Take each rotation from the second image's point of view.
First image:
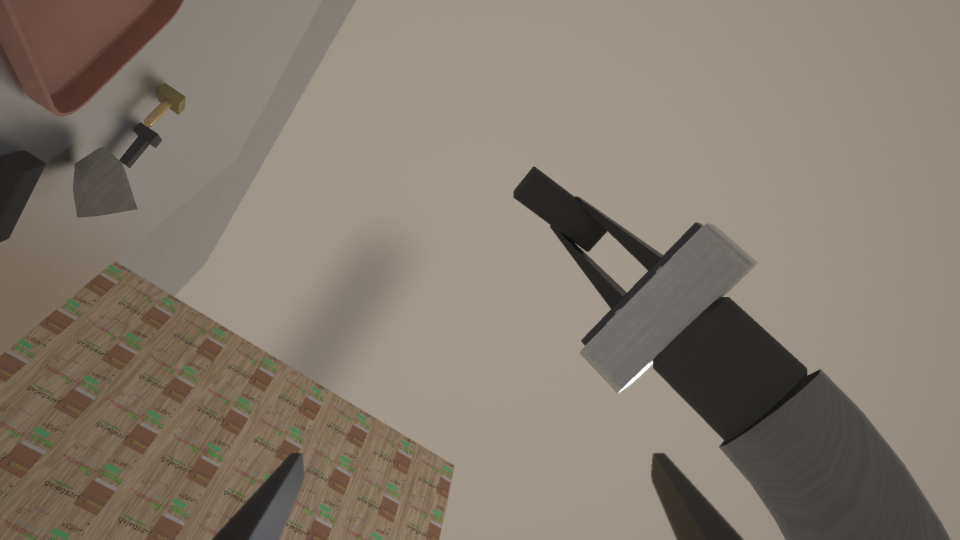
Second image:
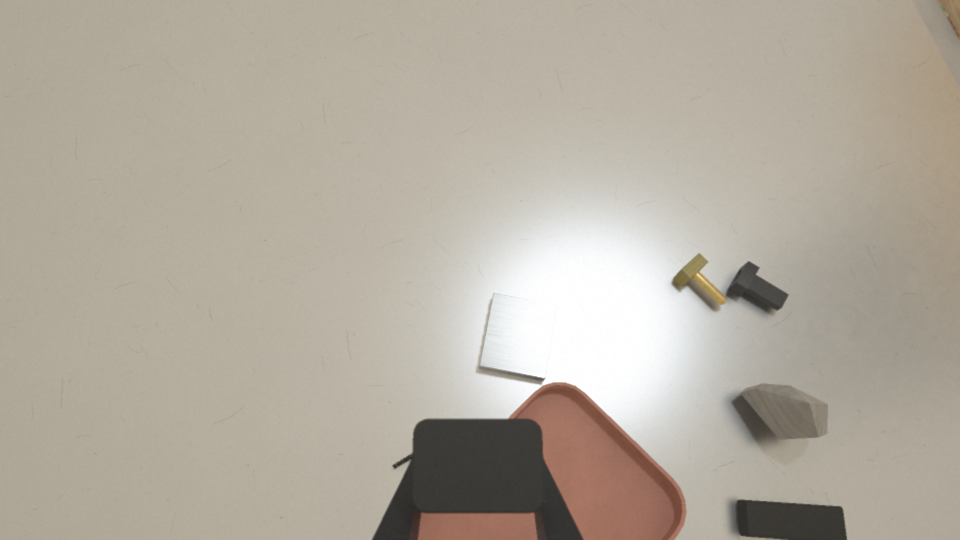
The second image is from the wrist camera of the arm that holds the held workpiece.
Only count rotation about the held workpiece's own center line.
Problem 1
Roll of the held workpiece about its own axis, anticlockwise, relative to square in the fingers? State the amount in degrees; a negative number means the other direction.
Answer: 0.0
